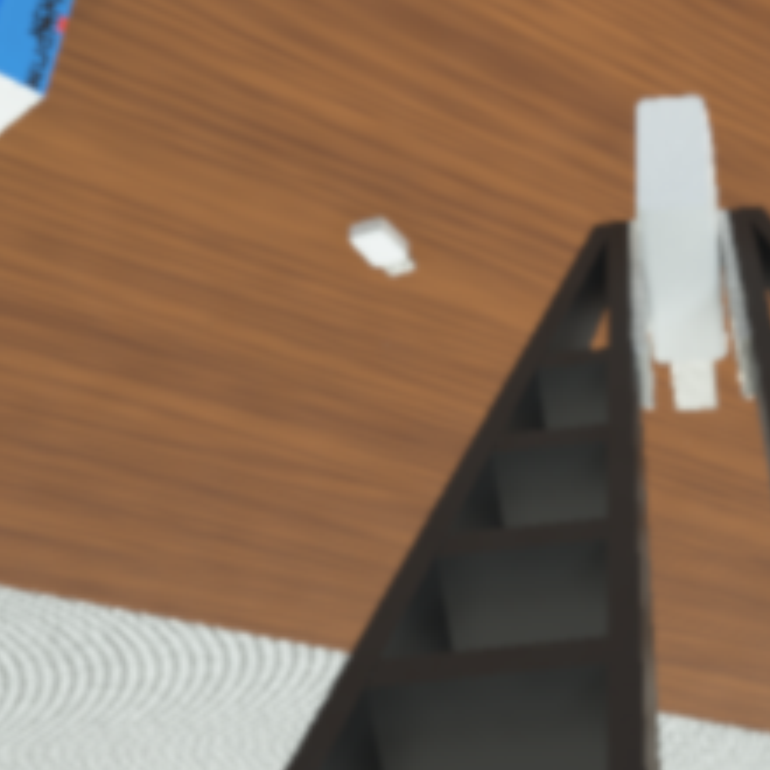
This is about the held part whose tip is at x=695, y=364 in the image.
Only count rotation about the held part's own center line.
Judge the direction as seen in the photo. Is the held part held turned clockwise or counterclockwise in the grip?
Clockwise
